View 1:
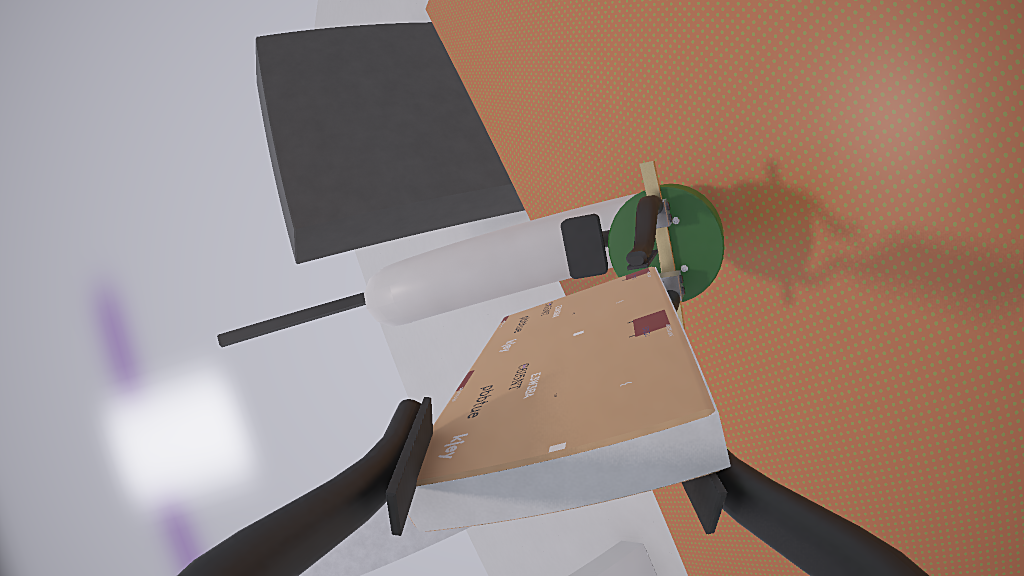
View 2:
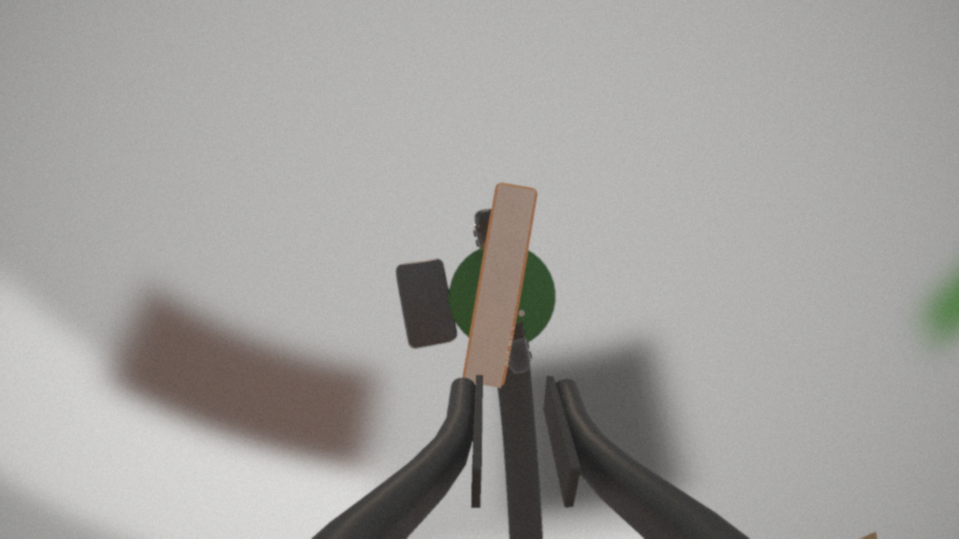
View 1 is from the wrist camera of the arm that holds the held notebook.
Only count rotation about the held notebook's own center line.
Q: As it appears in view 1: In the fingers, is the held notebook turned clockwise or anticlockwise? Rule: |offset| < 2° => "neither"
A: Anticlockwise

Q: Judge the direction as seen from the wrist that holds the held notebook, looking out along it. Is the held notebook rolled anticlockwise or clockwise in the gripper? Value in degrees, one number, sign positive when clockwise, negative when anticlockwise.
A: -24

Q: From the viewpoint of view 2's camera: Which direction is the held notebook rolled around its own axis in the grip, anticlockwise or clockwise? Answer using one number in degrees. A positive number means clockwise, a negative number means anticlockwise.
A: 24
